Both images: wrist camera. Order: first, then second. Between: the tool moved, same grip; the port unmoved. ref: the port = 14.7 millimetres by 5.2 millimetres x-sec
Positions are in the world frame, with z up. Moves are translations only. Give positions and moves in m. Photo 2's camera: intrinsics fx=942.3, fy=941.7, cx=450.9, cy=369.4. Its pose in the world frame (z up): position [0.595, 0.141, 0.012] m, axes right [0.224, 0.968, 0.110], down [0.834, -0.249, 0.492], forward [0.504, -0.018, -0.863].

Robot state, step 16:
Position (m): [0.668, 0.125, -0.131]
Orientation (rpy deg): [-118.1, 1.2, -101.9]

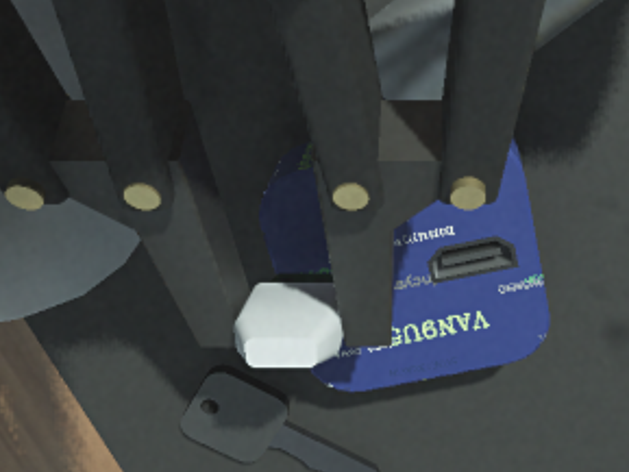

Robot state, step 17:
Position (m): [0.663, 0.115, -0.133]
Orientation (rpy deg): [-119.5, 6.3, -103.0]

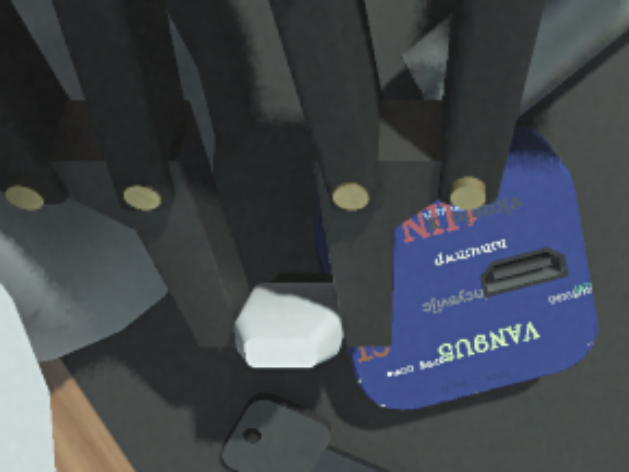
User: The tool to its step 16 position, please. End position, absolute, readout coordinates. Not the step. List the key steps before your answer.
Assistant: Now at [0.663, 0.115, -0.133]
Move by [0.005, 0.010, 0.002]
x: 0.663 + 0.005 = 0.668
y: 0.115 + 0.010 = 0.125
z: -0.133 + 0.002 = -0.131
Answer: [0.668, 0.125, -0.131]
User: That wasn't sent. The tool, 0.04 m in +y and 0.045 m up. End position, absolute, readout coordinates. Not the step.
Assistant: [0.663, 0.155, -0.088]
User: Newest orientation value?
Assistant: [-119.5, 6.3, -103.0]
